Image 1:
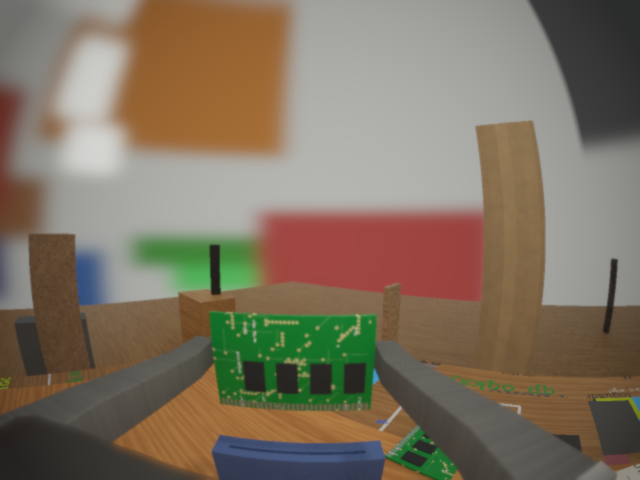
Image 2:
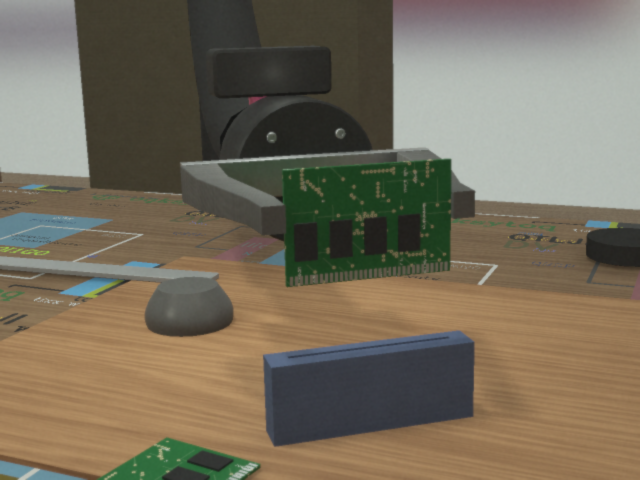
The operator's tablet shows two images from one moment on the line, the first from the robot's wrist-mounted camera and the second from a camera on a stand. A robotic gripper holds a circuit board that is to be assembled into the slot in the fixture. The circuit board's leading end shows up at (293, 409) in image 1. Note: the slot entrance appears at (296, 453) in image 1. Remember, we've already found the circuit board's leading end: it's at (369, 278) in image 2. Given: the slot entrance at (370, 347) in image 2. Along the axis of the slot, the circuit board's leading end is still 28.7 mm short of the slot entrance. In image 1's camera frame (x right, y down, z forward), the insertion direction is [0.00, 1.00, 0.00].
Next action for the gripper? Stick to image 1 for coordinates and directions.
It's lined up and straight, so slide it straight in.
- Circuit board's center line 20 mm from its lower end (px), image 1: (292, 372)
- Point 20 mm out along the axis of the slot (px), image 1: (294, 424)
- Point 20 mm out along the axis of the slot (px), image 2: (370, 299)
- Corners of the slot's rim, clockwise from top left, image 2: (289, 356), (446, 336), (448, 338), (290, 358)
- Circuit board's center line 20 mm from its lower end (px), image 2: (369, 229)
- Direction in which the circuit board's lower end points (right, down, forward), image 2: [0.02, 0.97, 0.24]
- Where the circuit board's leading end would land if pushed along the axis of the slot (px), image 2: (370, 347)
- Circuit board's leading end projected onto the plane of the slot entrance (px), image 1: (296, 453)

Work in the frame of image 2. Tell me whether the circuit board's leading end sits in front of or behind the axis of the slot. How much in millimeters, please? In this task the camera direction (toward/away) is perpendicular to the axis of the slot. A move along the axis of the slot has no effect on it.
0 mm
